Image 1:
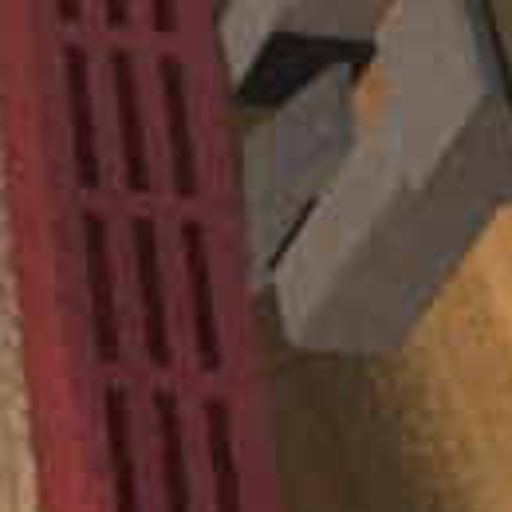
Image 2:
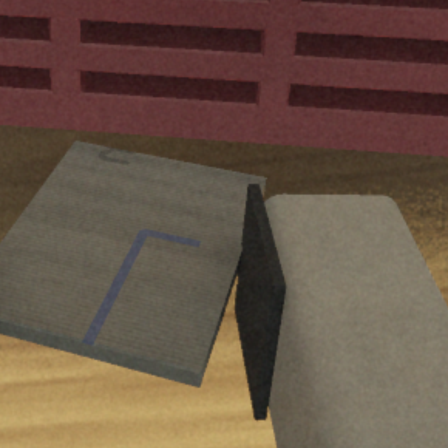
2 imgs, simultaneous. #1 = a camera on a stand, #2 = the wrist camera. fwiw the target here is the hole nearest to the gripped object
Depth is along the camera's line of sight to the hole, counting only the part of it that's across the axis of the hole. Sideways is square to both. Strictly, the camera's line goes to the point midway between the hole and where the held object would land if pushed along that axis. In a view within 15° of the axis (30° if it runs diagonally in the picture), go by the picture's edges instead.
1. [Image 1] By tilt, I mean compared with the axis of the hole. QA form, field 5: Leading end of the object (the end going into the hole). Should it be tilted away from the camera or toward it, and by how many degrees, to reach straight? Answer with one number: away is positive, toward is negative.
-9°

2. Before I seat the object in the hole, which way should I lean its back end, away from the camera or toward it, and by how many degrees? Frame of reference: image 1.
Away from the camera, by 9 degrees.

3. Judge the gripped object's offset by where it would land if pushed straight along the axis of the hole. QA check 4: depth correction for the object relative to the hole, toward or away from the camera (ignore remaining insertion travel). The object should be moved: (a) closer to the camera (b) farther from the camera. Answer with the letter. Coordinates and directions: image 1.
a

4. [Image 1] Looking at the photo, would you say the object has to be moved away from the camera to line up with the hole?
No

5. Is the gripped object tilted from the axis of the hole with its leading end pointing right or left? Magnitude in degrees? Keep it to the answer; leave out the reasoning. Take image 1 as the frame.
left, 8 degrees

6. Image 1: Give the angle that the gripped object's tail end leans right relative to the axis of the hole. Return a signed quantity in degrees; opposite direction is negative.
8

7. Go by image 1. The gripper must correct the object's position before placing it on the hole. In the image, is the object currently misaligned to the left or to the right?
To the left

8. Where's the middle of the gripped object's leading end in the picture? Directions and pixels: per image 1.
[252, 218]

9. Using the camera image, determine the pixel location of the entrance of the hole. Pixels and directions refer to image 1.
[201, 294]

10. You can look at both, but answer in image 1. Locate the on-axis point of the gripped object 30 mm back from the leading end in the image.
[342, 150]

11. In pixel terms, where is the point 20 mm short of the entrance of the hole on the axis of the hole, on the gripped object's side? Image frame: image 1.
[253, 228]

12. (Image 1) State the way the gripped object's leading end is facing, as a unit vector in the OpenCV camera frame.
[-0.32, 0.28, 0.90]

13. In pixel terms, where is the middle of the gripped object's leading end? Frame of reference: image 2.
[167, 165]

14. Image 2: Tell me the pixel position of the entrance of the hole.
[167, 88]

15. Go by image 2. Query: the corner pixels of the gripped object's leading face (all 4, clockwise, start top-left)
[76, 140], [266, 176], [264, 191], [76, 154]

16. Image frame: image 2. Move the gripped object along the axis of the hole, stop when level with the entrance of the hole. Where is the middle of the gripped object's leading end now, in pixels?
[177, 87]

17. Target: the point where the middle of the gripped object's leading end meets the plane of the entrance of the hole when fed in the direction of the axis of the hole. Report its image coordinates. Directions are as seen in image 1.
[199, 286]

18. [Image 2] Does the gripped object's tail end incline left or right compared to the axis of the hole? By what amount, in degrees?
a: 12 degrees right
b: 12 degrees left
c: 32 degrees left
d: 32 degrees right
b

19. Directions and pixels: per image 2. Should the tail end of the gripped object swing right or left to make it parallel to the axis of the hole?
right
